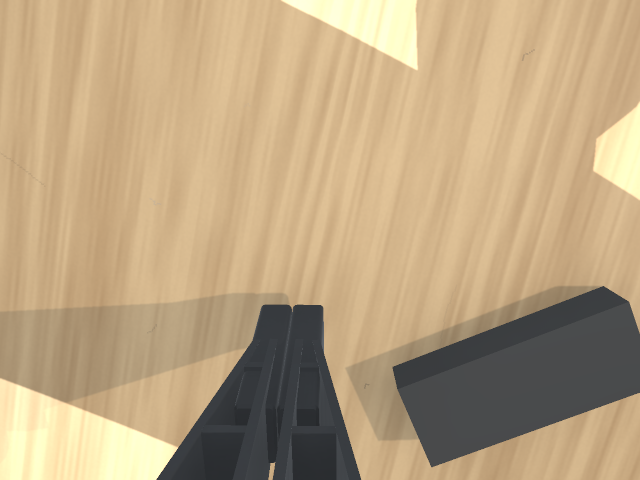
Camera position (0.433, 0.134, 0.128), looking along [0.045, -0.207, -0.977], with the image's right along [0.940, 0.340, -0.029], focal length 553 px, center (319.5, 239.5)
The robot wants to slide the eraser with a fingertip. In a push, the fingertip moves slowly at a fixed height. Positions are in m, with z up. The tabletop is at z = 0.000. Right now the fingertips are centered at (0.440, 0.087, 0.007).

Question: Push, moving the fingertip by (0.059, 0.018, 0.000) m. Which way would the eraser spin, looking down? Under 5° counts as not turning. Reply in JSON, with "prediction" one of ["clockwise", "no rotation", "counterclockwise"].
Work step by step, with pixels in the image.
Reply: The push goes from (293, 327) to (563, 342).
In the image, it goes mostly right.
The center of mass is at (518, 376).
The push's line passes above the center of mass.
Pushing right, above the center of mass, turns it clockwise.
Answer: {"prediction": "clockwise"}
